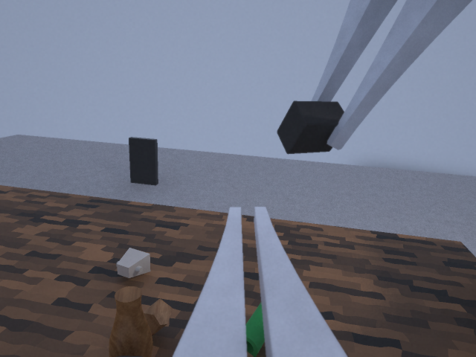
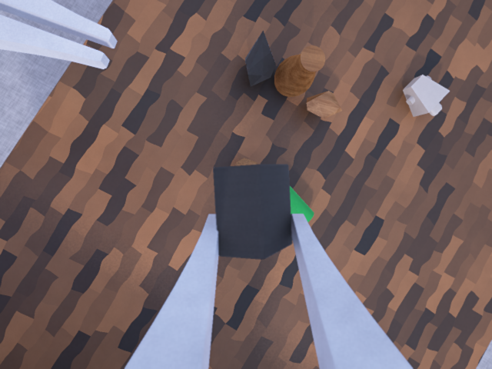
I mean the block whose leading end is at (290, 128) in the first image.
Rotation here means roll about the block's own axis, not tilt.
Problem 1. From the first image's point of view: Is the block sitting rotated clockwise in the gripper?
yes

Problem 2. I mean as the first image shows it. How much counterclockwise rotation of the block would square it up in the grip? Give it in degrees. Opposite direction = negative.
30

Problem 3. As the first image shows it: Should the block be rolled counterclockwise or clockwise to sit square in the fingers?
counterclockwise

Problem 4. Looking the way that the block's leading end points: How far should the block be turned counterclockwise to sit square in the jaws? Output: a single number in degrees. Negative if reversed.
-30
